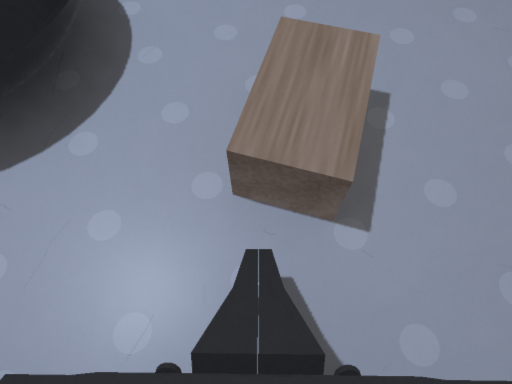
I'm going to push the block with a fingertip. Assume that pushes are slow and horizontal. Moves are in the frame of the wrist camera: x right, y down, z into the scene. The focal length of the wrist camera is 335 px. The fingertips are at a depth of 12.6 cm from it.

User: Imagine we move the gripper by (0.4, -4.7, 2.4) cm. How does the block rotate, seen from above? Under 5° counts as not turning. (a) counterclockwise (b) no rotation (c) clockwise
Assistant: c

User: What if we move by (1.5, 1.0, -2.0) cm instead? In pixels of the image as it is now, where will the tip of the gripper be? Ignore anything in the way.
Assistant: (307, 315)

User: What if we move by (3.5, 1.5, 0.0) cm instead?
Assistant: (351, 309)

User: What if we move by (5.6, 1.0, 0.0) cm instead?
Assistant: (406, 295)

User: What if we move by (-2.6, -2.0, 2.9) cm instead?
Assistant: (202, 211)
